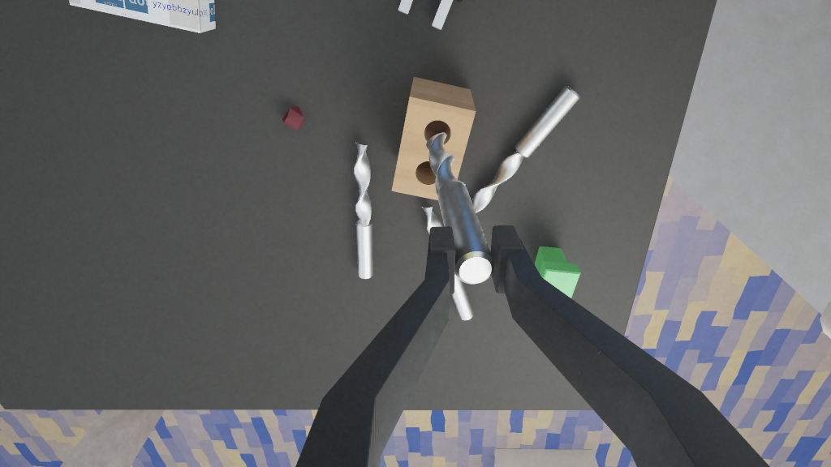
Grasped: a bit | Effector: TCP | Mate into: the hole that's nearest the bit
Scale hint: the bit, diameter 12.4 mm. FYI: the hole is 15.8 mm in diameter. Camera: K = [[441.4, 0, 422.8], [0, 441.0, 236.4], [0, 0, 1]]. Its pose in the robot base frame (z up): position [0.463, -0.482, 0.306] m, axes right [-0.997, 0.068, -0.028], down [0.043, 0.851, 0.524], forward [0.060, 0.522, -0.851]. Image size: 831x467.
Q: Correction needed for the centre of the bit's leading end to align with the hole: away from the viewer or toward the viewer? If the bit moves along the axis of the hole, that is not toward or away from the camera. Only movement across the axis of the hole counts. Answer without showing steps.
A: Away

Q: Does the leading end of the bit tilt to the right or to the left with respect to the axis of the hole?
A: Left

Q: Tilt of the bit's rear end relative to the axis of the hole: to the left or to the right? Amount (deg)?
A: 6 deg right

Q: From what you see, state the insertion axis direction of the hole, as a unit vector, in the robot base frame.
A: [0.00, 0.00, -1.00]

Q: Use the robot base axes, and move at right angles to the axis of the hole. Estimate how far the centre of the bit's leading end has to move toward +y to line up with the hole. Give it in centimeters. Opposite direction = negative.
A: 0.56

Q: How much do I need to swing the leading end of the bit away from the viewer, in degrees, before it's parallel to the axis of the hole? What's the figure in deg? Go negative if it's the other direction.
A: 0

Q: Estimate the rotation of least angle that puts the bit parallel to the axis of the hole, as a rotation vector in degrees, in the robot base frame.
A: [1, 6, 0]

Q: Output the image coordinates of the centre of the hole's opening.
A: [437, 133]

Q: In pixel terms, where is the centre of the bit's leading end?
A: [436, 140]

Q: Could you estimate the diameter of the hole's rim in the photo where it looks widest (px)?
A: 27

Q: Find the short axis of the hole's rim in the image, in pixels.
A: 26

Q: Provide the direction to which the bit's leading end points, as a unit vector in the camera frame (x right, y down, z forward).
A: [-0.08, -0.53, 0.85]

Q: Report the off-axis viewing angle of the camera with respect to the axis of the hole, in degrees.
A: 18

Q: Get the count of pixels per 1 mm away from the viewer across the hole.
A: 1.7

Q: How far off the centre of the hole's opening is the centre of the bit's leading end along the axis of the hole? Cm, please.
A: 2.74 cm

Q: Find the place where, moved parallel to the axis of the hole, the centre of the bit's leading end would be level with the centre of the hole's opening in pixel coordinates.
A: [436, 124]
